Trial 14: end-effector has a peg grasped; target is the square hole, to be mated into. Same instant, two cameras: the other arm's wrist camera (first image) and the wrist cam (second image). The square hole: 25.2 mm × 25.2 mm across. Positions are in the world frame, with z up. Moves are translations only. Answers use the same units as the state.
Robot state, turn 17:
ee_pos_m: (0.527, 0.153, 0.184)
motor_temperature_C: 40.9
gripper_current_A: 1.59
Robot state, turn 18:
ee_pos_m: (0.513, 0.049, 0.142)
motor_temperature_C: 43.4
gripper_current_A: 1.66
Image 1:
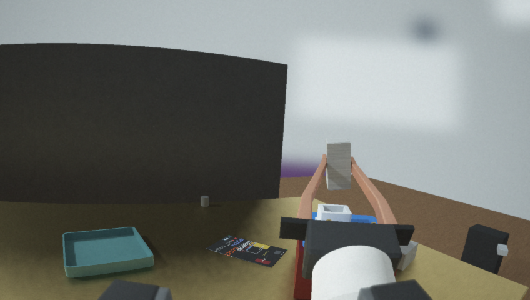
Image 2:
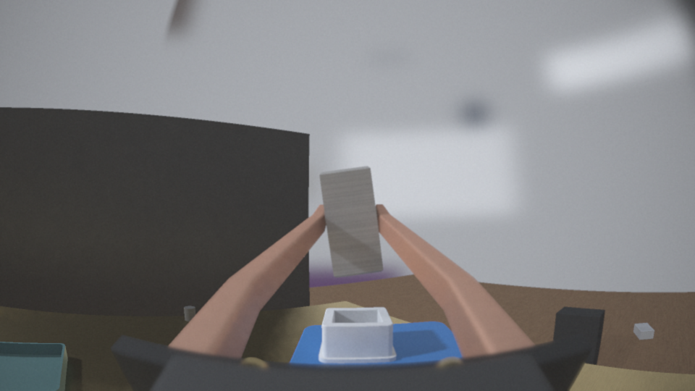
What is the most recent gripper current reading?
1.66 A

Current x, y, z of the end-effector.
(0.513, 0.049, 0.142)
